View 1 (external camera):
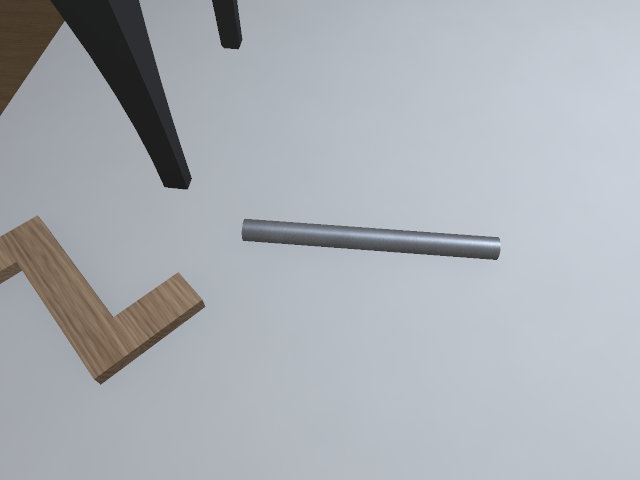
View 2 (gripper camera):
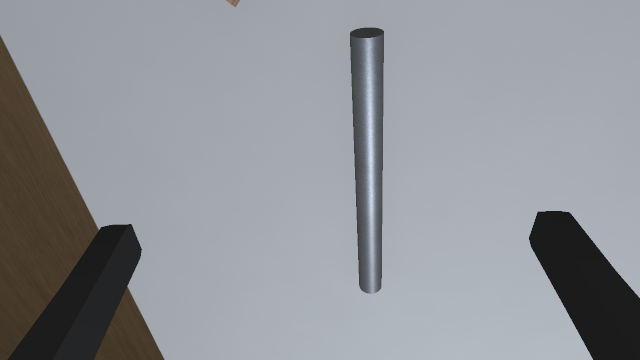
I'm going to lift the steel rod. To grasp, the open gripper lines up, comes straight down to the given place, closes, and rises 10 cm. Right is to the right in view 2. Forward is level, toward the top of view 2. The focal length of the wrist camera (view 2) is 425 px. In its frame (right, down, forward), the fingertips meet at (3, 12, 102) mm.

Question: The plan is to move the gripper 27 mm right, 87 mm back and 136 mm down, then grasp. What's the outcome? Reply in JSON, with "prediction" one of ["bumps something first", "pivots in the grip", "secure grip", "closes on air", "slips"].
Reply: {"prediction": "secure grip"}
